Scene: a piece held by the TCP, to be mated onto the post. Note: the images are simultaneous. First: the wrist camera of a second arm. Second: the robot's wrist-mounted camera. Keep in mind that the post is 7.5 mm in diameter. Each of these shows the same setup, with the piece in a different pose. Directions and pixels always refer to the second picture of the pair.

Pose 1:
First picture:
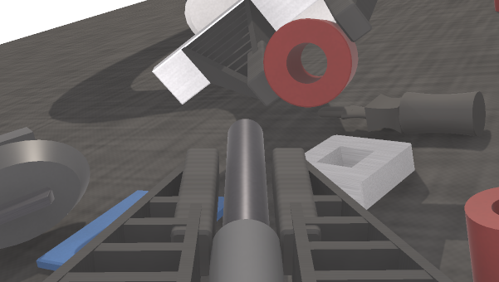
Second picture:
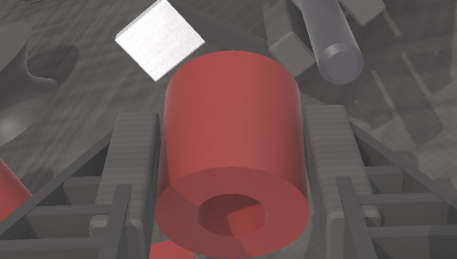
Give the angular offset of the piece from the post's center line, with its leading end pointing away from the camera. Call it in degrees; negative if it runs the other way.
-20

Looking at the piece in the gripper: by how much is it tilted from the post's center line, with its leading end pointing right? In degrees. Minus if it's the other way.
+6
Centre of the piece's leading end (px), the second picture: (232, 98)
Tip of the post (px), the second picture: (342, 66)

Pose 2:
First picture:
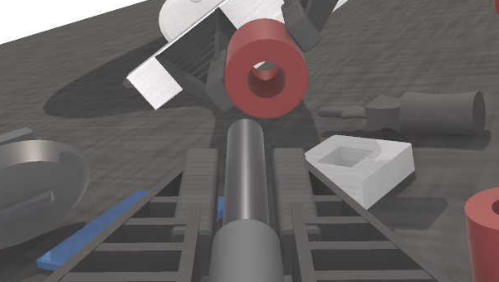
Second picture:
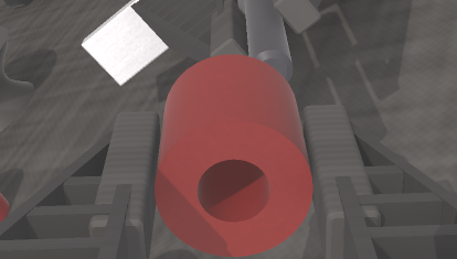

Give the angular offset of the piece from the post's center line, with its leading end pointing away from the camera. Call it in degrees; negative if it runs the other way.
-1

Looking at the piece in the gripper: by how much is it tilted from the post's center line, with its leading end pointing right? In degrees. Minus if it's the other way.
0

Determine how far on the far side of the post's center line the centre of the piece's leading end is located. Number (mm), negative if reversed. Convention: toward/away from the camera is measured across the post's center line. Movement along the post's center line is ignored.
-1
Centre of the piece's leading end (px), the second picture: (231, 114)
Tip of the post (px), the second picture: (271, 72)
